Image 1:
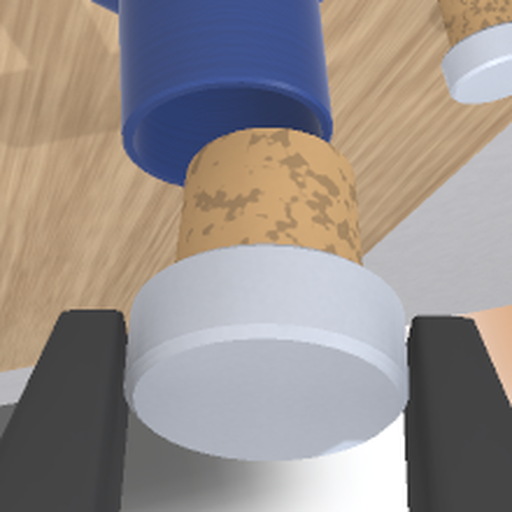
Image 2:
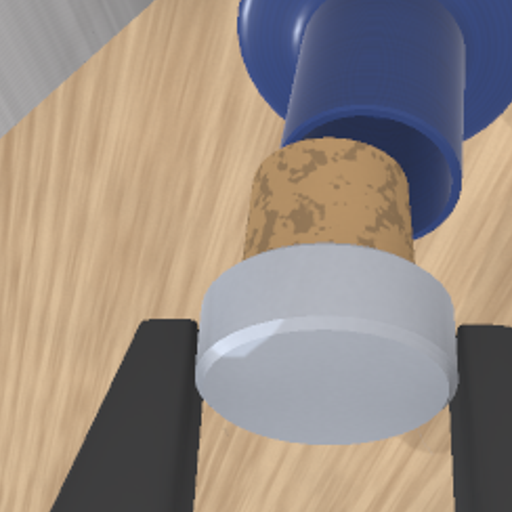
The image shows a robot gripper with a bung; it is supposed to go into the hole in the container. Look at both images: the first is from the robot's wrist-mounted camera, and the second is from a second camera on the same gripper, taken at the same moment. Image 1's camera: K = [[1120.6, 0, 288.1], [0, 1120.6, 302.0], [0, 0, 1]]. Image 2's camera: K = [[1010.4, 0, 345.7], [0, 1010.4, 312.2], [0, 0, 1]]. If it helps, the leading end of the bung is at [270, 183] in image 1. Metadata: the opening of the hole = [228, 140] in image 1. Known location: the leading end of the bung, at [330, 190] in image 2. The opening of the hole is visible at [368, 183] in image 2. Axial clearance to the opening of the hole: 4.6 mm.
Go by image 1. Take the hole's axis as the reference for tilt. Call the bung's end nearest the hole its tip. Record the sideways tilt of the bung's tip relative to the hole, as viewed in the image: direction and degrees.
Right, 5°

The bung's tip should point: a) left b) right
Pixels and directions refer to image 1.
a

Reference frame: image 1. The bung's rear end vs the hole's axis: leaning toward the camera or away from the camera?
Toward

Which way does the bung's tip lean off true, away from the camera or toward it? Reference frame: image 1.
Away

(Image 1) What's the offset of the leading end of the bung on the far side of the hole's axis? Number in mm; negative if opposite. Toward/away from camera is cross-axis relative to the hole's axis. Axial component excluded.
2.4
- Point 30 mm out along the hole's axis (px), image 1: [245, 390]
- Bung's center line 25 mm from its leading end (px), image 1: [267, 375]
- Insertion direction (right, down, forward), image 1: [-0.08, -0.92, 0.39]
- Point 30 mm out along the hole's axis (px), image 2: [347, 363]
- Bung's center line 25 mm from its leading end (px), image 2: [327, 365]
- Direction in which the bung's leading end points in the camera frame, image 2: [0.01, -0.85, 0.53]
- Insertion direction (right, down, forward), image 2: [0.09, -0.74, 0.66]
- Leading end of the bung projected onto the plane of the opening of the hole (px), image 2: [333, 166]
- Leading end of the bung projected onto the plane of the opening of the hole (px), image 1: [267, 148]

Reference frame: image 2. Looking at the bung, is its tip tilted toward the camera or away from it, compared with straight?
toward

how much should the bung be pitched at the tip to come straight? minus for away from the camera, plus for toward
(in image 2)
-9°
